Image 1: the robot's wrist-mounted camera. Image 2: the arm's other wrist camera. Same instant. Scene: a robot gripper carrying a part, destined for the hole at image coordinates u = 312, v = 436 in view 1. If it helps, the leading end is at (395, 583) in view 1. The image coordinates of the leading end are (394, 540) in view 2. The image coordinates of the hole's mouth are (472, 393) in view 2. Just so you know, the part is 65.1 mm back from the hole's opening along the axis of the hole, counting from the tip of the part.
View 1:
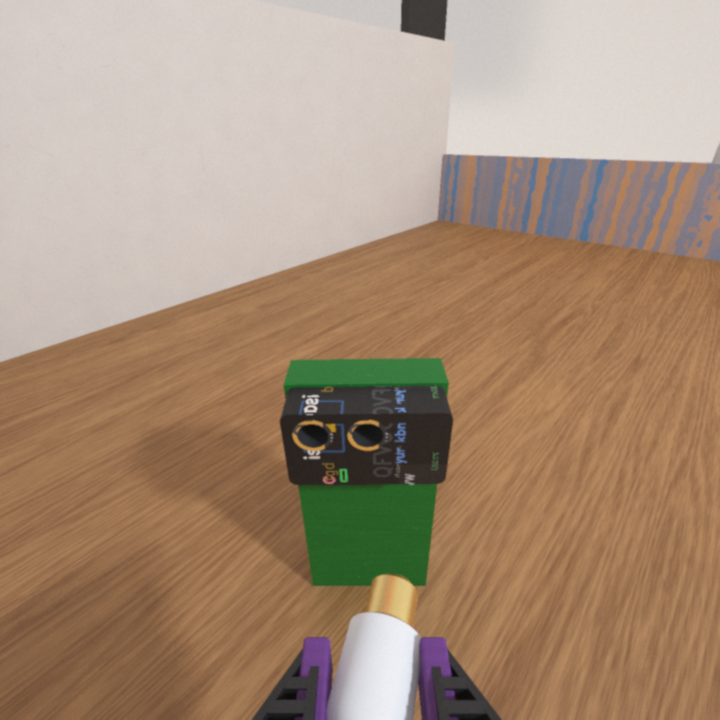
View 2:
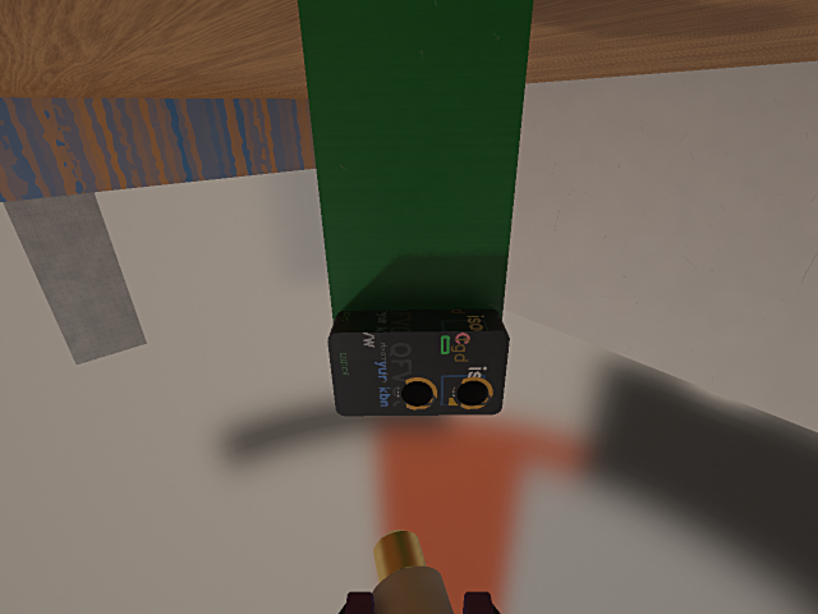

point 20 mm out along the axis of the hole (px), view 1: (307, 470)
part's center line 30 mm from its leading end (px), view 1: (370, 709)
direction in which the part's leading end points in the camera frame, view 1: [0.27, -0.49, 0.83]
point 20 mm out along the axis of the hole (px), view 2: (479, 425)
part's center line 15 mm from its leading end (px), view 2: (408, 594)
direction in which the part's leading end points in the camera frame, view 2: [-0.25, -0.43, 0.87]
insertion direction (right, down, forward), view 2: [0.01, -0.44, 0.90]
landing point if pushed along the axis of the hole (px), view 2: (399, 397)
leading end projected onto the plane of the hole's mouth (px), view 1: (385, 432)
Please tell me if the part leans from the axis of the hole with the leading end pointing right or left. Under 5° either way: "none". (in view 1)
right
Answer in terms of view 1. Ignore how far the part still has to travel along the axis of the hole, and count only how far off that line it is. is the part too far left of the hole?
no
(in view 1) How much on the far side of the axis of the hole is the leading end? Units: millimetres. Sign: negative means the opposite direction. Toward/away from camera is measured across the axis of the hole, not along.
-4.1
